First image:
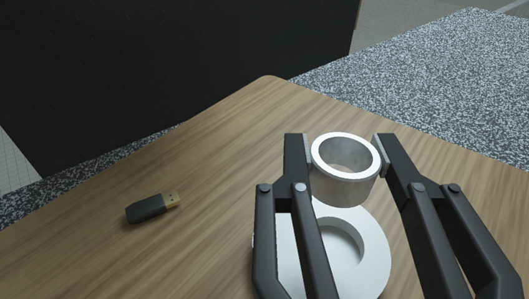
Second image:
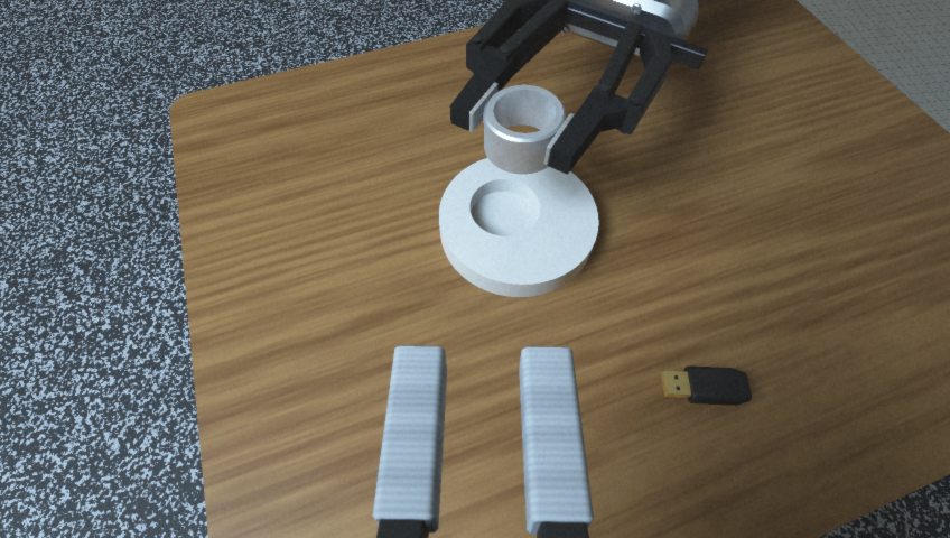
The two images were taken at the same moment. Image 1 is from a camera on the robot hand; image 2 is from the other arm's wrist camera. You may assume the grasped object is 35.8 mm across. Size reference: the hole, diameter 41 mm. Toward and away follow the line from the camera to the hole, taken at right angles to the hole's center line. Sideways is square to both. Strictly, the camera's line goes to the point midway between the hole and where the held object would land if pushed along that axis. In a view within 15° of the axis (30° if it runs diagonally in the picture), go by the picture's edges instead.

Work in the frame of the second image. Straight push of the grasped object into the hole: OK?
Not yet. Shift the grasped object 0.51 cm left and 0.61 cm away from the camera. Then push it straight in.

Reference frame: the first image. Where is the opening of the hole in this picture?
(333, 241)

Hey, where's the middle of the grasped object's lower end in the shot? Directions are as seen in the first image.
(336, 181)

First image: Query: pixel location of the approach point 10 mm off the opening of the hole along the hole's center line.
(335, 233)

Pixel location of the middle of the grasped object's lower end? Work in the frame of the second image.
(521, 145)

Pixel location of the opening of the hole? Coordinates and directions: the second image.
(504, 206)

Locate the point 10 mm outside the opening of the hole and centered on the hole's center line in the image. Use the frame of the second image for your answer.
(506, 196)

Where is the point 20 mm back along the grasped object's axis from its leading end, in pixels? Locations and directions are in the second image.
(524, 112)

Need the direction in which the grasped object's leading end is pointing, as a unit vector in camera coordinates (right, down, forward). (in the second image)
[0.03, 0.51, 0.86]

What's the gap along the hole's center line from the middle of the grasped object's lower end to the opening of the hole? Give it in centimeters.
5.76 cm

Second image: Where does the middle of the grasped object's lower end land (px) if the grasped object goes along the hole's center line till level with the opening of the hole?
(512, 216)

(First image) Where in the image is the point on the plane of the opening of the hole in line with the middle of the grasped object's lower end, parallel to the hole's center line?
(322, 237)
